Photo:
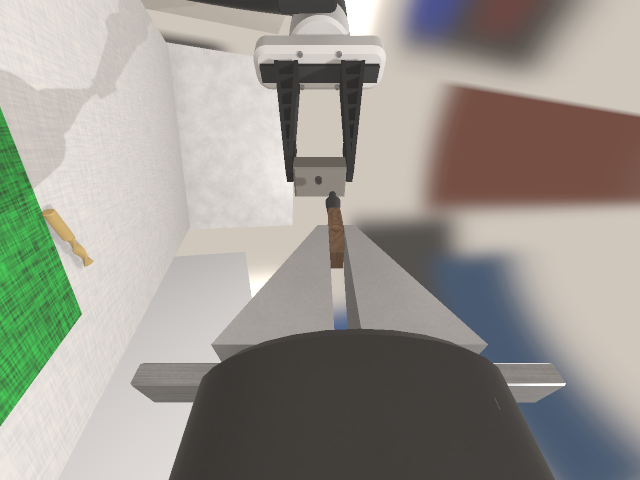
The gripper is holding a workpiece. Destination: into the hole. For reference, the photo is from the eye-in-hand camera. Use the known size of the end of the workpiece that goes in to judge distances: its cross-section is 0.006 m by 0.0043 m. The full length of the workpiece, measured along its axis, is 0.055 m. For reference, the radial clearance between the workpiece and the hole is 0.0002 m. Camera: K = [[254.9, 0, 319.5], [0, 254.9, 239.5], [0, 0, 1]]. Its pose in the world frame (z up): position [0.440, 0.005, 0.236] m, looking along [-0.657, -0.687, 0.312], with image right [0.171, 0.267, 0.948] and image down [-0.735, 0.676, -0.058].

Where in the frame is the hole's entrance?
(318, 180)
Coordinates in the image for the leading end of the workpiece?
(332, 194)
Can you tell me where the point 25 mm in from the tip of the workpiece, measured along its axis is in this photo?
(334, 219)
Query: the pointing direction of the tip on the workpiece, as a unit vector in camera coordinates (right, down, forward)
[0.00, -0.67, 0.74]
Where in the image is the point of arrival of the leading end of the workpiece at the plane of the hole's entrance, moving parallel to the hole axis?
(331, 180)
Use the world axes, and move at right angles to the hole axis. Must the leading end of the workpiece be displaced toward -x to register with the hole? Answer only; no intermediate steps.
yes
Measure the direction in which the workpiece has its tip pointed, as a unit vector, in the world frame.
[0.00, -0.96, 0.27]
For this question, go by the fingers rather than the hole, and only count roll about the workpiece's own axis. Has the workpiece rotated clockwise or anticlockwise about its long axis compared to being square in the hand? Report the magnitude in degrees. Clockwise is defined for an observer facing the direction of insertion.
Hard to tell from this view: somewhere between 5.0° clockwise and 24.0° anticlockwise. A closer look or another angle would help.
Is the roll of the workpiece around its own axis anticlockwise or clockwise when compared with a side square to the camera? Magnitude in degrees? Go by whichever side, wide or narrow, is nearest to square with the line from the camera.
Can't tell exactly from this view: probably between 28.0° clockwise and 1.0° anticlockwise. I'd look again from closer, or from another side.
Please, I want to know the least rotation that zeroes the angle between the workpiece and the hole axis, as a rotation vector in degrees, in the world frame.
[0, 0, 0]
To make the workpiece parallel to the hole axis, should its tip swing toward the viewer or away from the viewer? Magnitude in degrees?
0.2° away
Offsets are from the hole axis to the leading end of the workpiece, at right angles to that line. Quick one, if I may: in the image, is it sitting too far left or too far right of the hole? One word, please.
right
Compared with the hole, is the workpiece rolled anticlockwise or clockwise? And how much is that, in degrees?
Hard to tell from this view: somewhere between 20.0° clockwise and 9.0° anticlockwise. I'd look again from closer, or from another side.
